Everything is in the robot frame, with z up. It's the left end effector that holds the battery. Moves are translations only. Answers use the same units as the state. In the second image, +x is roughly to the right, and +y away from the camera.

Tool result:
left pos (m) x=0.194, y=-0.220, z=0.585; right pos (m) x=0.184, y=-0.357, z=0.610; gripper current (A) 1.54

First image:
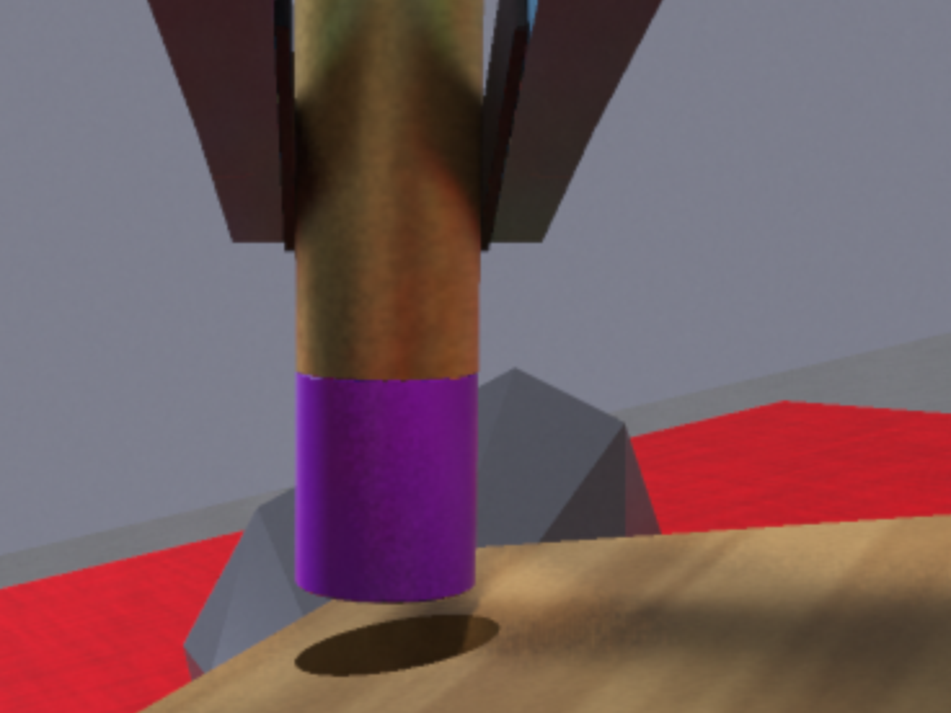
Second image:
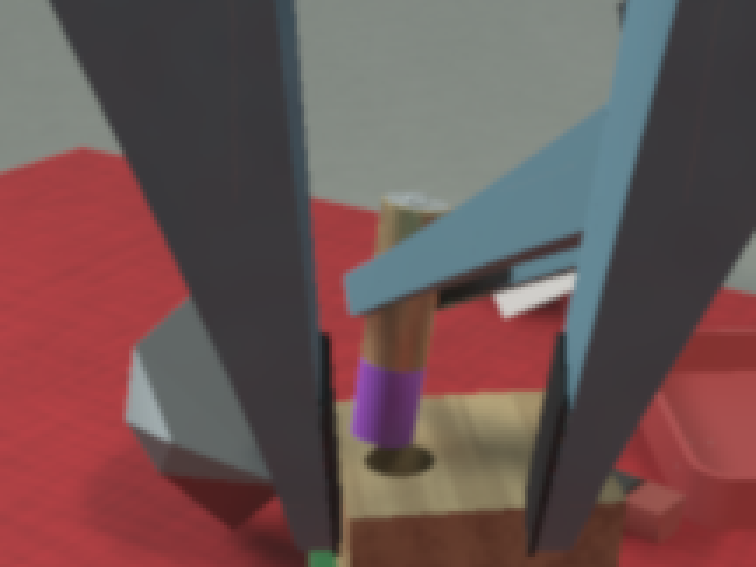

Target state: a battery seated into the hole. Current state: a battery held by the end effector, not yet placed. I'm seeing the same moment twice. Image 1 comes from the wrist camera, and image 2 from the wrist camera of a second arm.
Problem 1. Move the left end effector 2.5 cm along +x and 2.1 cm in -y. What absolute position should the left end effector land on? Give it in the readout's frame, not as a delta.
x=0.219, y=-0.241, z=0.585
